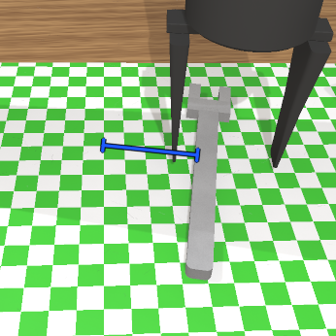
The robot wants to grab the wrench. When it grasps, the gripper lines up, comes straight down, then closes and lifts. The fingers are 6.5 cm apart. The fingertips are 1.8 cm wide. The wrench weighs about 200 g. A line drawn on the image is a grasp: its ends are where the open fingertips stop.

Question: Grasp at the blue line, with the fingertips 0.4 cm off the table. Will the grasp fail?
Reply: Yes.
